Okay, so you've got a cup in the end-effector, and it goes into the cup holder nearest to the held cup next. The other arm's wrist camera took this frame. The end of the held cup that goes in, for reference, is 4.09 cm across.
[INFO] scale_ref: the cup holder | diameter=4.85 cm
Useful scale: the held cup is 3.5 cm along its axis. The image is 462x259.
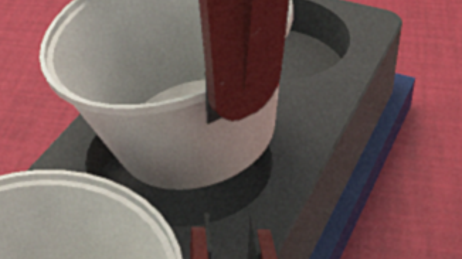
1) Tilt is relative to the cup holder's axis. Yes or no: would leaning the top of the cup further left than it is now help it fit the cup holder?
no
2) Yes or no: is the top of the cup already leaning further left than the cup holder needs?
yes
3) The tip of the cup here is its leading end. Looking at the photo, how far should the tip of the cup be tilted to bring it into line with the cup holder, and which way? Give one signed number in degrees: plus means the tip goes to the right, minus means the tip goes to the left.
-12°
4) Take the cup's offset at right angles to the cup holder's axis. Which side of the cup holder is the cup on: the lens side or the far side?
the far side
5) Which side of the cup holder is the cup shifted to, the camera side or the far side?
The far side, 1.8 mm.
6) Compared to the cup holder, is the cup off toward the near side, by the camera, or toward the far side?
Toward the far side, 1.8 mm.
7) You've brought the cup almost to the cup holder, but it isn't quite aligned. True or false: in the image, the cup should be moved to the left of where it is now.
True
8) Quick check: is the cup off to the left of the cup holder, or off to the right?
It's off to the right.
